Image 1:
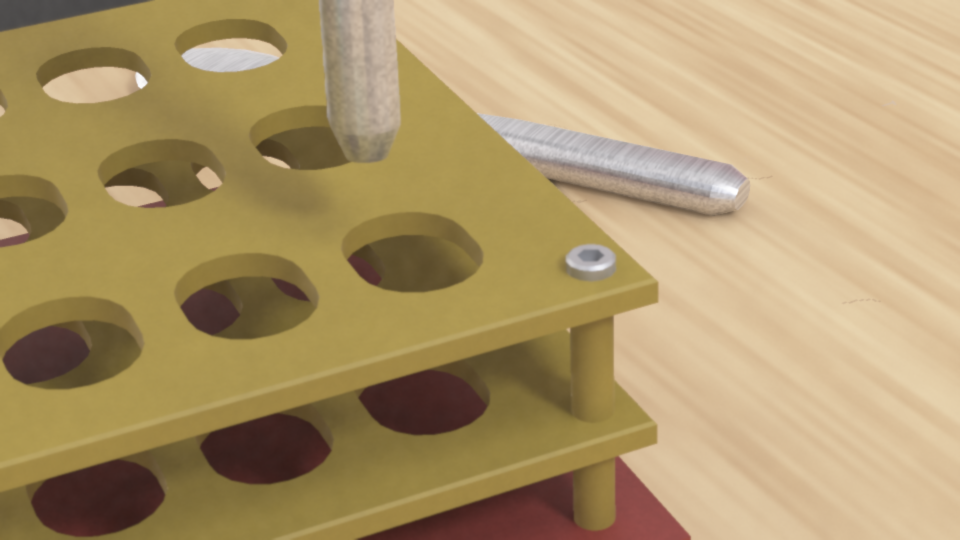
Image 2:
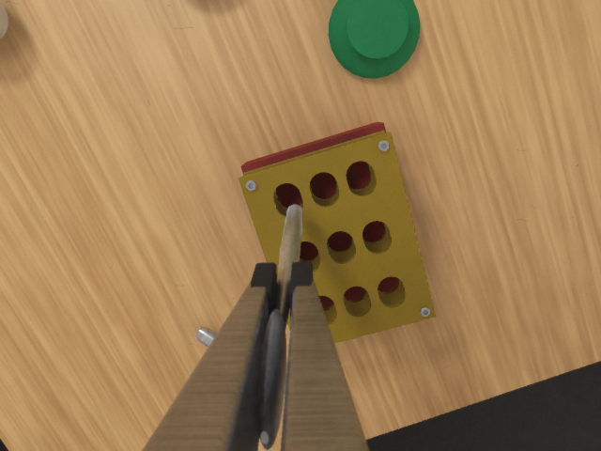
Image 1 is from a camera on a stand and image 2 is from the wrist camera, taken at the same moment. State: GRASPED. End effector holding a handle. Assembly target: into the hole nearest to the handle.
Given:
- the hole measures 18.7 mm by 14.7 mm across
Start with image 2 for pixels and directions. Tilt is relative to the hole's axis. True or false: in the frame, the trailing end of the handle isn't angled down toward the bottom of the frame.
False
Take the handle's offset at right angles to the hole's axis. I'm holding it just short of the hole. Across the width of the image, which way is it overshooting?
To the right.
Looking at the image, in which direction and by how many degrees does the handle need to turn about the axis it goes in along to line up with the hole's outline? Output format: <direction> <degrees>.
counterclockwise 15
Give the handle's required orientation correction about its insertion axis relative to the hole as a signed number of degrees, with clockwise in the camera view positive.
-15°
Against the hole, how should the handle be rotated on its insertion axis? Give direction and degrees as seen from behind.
Anticlockwise 15°
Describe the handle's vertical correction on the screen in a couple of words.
Move it up
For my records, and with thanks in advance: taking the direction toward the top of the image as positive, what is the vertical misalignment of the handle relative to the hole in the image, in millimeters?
-3.9 mm
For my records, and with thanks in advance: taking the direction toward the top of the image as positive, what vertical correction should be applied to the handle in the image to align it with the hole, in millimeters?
+3.9 mm
